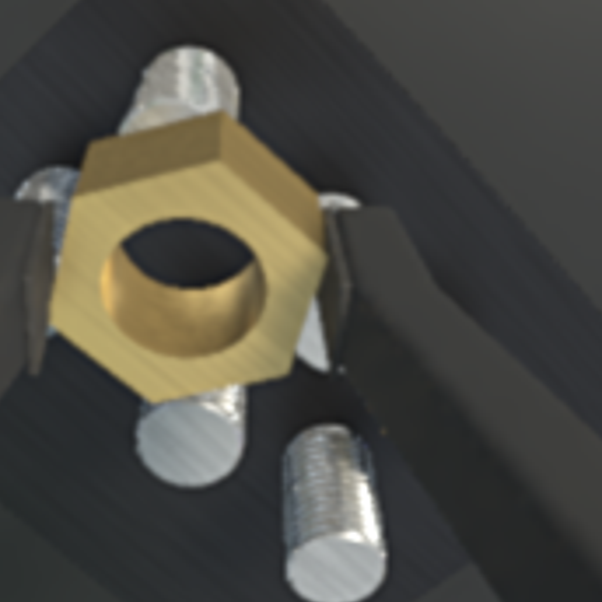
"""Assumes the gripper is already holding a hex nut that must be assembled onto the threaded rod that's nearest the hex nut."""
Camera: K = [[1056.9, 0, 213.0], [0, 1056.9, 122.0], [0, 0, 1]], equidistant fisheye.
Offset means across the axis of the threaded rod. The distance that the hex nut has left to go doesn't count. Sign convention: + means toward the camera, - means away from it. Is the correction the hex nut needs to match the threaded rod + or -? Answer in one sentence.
The correction is +.

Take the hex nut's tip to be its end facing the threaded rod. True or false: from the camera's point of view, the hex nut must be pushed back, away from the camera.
False

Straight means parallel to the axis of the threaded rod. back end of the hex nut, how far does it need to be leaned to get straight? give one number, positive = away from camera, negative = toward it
-5.8°

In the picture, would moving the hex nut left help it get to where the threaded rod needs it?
Yes

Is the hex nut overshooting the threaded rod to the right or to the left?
right

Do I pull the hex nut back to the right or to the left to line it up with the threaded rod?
left
